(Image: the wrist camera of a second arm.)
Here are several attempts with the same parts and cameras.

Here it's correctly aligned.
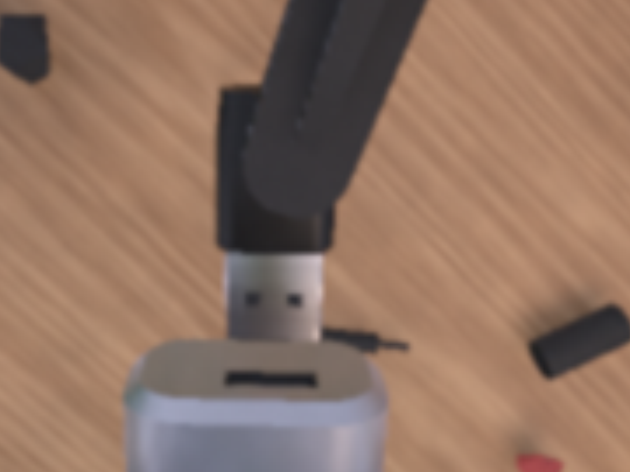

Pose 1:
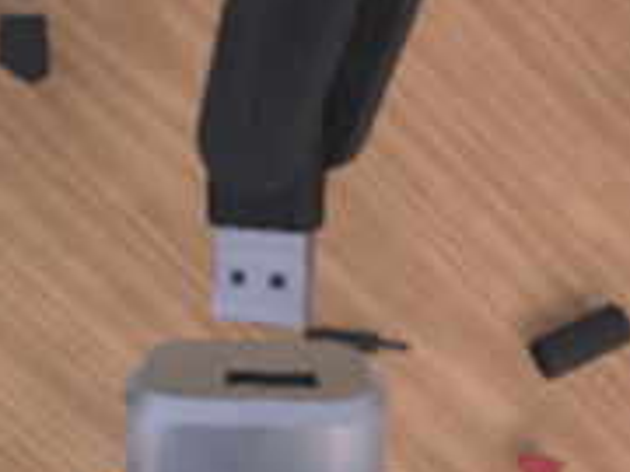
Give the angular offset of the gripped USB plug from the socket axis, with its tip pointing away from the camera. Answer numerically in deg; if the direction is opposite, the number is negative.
-7.1

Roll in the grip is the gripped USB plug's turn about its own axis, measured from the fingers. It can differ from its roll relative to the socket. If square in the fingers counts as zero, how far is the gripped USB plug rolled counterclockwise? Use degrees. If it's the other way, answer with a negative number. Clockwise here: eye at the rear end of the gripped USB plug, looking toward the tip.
15.2

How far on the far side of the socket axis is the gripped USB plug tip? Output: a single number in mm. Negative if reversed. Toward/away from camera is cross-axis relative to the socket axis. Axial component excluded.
-1.1

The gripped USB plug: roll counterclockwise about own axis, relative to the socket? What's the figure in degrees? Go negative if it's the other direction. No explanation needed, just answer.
-20.9
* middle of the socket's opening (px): [271, 379]
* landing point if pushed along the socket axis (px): [261, 382]
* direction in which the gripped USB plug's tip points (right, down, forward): [-0.02, 0.98, 0.20]

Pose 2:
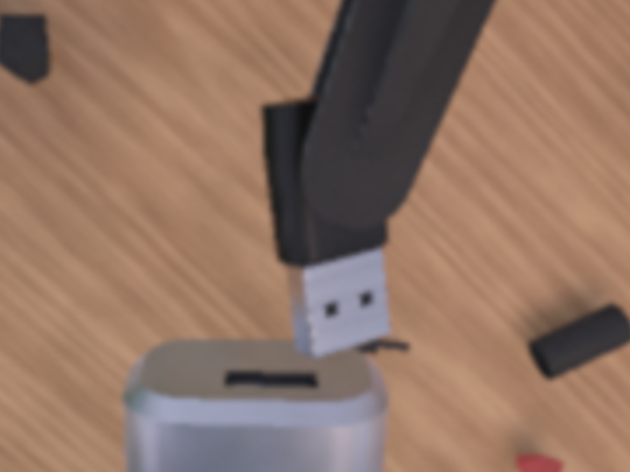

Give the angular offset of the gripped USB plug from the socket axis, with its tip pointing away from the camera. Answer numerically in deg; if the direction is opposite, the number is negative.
-3.7

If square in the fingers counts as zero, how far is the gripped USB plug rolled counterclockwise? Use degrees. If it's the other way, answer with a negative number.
29.7

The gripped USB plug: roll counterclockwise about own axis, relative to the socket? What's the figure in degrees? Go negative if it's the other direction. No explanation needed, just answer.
29.4
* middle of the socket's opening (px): [271, 379]
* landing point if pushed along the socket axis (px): [341, 382]
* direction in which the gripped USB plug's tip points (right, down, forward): [0.14, 0.96, 0.24]

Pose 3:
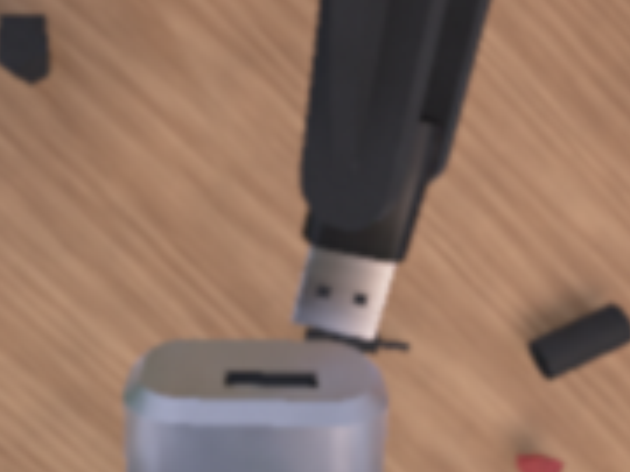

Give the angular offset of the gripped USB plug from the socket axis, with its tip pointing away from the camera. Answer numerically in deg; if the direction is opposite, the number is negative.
0.3

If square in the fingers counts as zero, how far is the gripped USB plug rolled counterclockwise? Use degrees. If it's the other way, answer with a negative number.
29.1

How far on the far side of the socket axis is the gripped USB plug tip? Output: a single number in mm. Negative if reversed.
12.2

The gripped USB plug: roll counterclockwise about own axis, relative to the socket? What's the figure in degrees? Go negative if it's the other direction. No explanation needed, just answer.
-1.6
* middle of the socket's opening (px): [271, 379]
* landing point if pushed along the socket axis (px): [330, 345]
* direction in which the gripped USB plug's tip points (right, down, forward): [-0.21, 0.92, 0.33]

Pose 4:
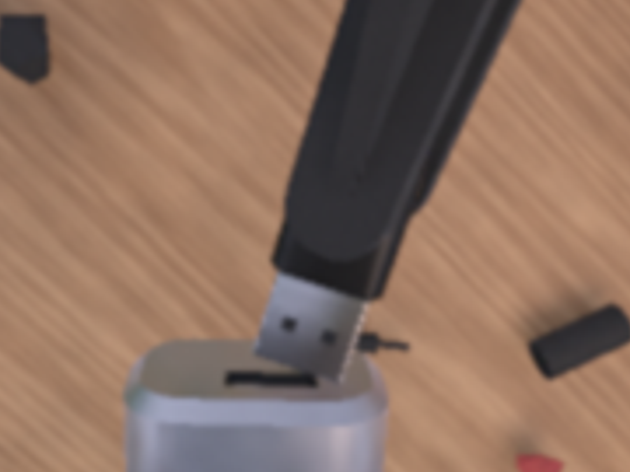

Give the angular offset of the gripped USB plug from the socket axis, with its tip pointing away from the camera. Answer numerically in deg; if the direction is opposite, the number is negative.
-1.0

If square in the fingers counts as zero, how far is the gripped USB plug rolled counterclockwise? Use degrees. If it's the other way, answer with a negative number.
16.1

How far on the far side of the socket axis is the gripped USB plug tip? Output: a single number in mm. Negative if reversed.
-0.5

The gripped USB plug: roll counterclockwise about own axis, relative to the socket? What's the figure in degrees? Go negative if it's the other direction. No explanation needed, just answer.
-9.1
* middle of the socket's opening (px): [271, 379]
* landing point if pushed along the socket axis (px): [297, 381]
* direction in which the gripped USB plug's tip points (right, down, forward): [-0.27, 0.91, 0.30]

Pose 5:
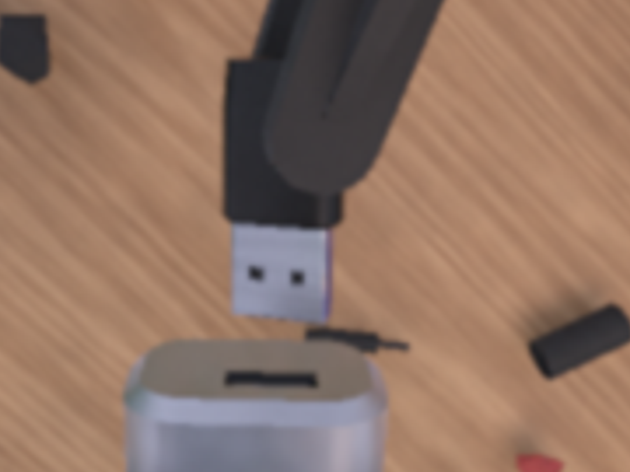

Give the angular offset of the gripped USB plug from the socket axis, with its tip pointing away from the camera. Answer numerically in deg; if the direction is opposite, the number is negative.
-2.8

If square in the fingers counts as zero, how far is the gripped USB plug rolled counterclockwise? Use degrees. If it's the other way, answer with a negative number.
-30.2

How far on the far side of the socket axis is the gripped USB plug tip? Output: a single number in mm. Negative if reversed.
-1.6

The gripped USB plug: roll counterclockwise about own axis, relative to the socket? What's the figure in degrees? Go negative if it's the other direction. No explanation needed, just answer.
-18.2
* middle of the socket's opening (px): [271, 379]
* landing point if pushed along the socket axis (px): [279, 385]
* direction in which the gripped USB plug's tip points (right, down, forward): [0.00, 0.96, 0.27]
